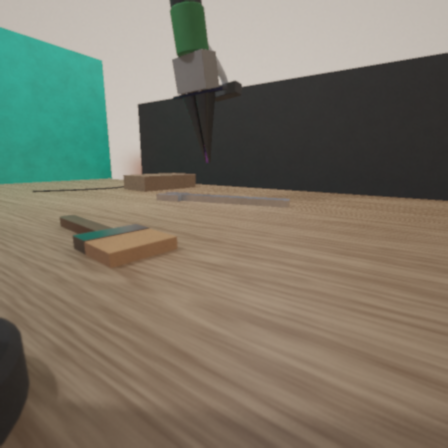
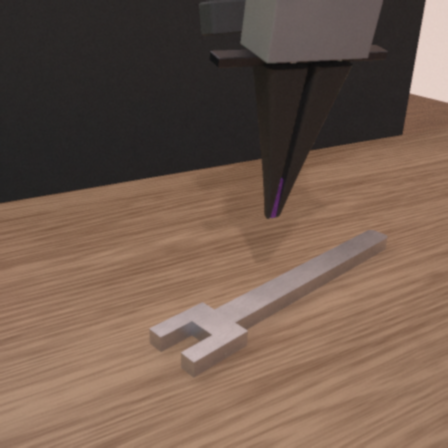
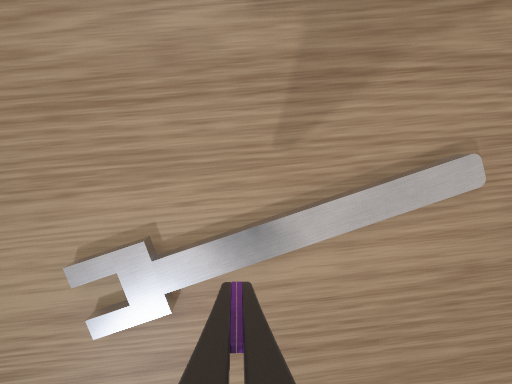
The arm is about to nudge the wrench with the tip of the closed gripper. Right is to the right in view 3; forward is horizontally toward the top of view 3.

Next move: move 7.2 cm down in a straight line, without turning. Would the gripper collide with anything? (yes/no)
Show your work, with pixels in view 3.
Path of the gripper's tip: (236, 285) to (236, 239)
Height above the table: 7.8 cm to 0.6 cm
After 6.5 cm, a finger hits the wrench at (237, 245).
Answer: yes
